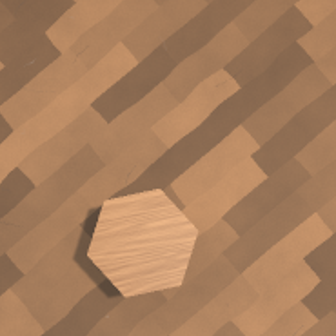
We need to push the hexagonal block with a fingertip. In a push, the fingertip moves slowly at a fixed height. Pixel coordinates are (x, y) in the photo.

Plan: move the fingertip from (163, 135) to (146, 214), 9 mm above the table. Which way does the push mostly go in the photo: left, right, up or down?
down

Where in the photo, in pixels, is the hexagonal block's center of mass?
(140, 245)

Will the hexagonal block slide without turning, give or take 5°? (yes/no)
yes
